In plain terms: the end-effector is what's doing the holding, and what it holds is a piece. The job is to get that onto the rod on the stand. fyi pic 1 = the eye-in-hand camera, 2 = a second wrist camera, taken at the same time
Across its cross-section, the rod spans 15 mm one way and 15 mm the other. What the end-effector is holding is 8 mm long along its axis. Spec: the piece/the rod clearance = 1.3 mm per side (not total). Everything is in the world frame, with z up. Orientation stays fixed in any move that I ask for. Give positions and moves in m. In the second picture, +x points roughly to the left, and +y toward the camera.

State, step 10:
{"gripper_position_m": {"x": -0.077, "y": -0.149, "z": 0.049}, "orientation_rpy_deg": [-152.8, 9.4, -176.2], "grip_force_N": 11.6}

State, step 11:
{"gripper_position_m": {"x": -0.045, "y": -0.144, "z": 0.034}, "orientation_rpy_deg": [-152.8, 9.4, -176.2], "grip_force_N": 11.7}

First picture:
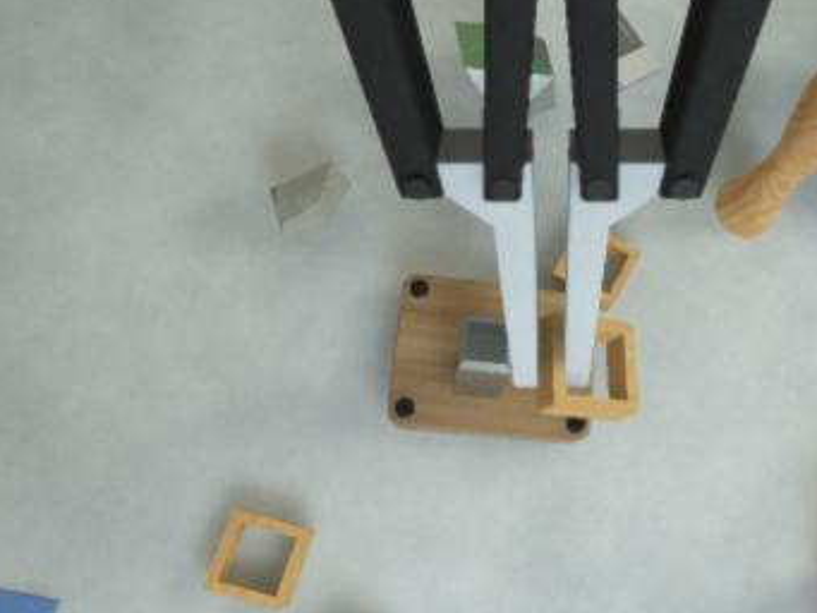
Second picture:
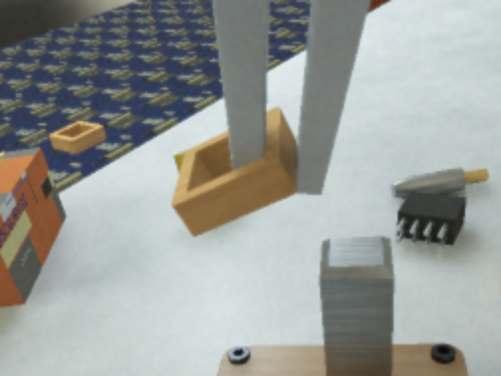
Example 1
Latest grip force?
11.7 N
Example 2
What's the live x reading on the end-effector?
-0.045
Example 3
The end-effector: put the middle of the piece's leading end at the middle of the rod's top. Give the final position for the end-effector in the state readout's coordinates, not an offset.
{"x": -0.068, "y": -0.136, "z": 0.022}
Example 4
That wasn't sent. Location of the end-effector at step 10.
{"x": -0.077, "y": -0.149, "z": 0.049}
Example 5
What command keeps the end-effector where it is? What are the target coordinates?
{"x": -0.045, "y": -0.144, "z": 0.034}
